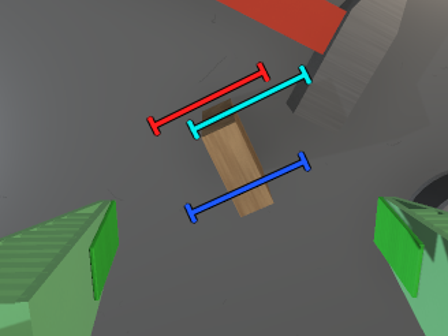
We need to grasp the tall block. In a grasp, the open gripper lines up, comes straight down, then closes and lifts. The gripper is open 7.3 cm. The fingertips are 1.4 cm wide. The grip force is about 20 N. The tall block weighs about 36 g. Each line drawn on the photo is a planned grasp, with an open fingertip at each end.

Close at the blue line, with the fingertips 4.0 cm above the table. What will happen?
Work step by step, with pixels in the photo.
Open fingertips: (190, 213) and (304, 161)
Way in: clear.
The fingers overlap it by 2.2 cm from their tips.
Width at the pads: 1.9 cm
Once gripped, the pads press on it head-on.
Weight: about 36 g
Center of mass: (235, 153), 2.1 cm horizontally from the middle of where it's gripped
The pads can hold that.
Answer: It's held firmly, and lifts cleanly.
